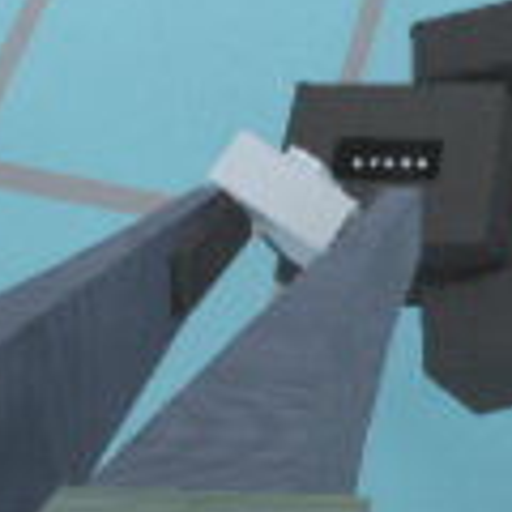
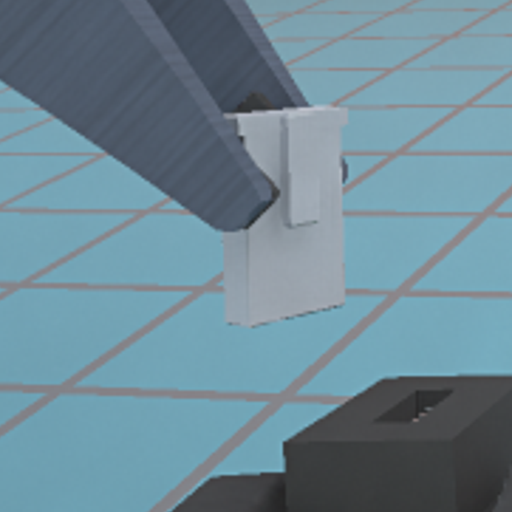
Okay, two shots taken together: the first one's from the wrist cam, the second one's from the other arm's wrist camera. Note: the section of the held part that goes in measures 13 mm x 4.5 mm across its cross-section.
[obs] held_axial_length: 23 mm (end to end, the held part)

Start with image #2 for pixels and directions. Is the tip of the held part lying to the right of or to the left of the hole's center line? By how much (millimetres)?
13.1 mm left
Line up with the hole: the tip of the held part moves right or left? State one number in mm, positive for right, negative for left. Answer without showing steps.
13.1
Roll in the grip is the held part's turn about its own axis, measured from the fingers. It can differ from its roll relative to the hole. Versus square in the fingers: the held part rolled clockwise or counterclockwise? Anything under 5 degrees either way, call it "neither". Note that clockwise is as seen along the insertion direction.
Clockwise
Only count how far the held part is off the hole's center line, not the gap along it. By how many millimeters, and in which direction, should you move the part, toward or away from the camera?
5.3 mm toward the camera
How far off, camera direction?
5.3 mm too far from the camera.
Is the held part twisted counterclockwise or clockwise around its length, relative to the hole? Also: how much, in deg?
27 degrees clockwise
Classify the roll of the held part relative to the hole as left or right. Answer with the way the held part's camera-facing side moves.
Left
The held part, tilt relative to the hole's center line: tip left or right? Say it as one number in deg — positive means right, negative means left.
-1
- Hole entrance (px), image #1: (386, 159)
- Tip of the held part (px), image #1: (341, 264)
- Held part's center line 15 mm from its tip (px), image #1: (303, 216)
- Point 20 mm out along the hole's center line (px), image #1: (341, 97)
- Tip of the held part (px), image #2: (287, 314)
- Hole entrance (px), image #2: (415, 405)
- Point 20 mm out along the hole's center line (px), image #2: (405, 226)
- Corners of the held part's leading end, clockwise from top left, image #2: (223, 324), (321, 301), (347, 305), (249, 328)
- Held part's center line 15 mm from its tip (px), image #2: (282, 181)
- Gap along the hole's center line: 10.6 mm
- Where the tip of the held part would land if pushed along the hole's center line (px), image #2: (292, 409)
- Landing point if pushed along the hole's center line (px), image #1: (367, 290)
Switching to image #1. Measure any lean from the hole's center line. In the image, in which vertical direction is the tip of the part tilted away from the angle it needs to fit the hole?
Down
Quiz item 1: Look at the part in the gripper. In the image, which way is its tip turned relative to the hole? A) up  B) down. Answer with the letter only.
B
